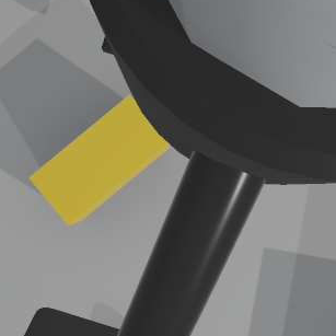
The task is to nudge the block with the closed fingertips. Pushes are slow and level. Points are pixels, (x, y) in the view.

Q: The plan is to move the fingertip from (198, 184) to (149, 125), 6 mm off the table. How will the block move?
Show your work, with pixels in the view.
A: In the view, it goes mostly up.
The center of mass is at (104, 161).
The push's line passes right of the center of mass.
Pushing up, right of the center of mass, turns it counterclockwise.
Answer: It slides, and turns counterclockwise by about 35° (seen from above).
